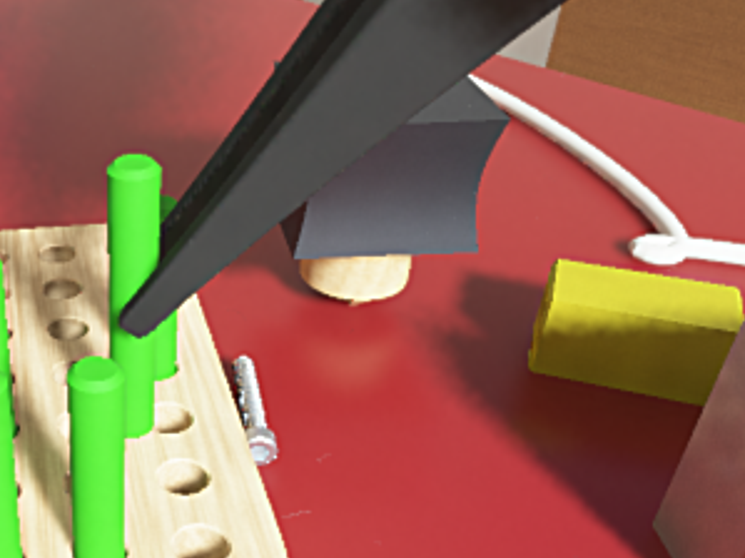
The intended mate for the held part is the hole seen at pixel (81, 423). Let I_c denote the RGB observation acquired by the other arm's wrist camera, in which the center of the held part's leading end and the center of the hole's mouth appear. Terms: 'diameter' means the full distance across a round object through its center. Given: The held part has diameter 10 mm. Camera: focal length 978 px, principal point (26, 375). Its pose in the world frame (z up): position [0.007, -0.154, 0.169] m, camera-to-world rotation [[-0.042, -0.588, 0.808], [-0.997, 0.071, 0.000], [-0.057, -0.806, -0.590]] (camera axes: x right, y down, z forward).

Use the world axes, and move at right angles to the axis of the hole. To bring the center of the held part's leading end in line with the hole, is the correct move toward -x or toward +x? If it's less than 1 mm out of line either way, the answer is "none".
+x
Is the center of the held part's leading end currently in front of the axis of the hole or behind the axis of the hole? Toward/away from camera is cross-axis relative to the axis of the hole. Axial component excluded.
in front
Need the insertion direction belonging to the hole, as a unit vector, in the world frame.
[0.00, 0.00, -1.00]
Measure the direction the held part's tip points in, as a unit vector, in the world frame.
[0.00, 0.00, -1.00]
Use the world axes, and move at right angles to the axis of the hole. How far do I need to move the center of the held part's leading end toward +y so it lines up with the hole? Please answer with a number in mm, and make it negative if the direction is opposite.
+11
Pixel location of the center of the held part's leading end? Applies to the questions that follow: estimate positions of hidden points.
(131, 428)
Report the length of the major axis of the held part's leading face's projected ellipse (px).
32
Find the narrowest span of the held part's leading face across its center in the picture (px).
20
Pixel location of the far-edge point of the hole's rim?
(81, 409)
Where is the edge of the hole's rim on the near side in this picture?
(80, 438)
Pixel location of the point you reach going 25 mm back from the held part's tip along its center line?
(132, 336)
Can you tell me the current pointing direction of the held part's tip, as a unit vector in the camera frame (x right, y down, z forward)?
[0.06, 0.81, 0.59]
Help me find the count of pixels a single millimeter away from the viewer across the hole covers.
2.8
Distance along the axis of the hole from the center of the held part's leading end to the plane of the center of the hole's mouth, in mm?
0 mm
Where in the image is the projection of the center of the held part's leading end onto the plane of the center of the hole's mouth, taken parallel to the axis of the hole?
(131, 429)
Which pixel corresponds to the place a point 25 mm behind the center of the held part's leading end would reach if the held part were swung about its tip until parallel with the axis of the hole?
(132, 336)
